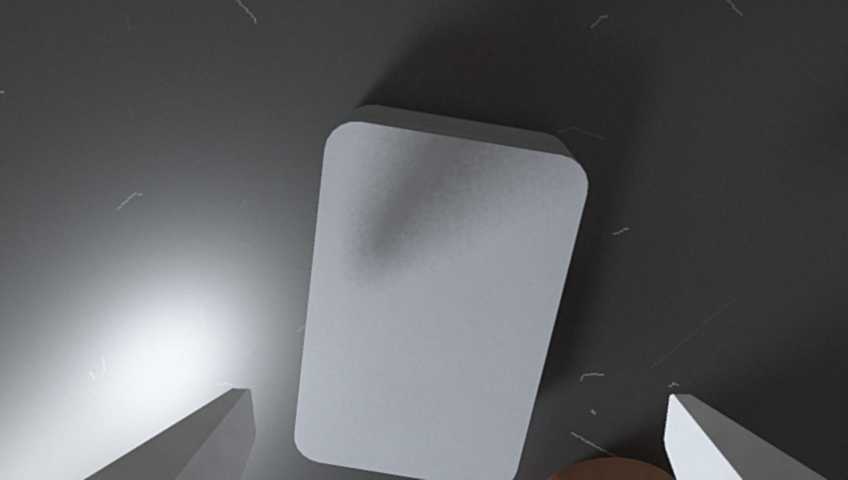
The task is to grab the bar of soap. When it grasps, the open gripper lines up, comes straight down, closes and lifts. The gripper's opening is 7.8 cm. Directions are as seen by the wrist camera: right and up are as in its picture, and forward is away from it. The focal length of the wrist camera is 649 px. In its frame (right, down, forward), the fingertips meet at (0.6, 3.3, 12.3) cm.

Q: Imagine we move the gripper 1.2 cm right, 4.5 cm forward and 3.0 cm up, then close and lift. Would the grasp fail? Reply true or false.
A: true

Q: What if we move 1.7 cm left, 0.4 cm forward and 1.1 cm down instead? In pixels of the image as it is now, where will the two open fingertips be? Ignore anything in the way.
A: (170, 463) and (568, 471)

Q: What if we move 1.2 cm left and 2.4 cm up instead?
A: (188, 287) and (600, 289)
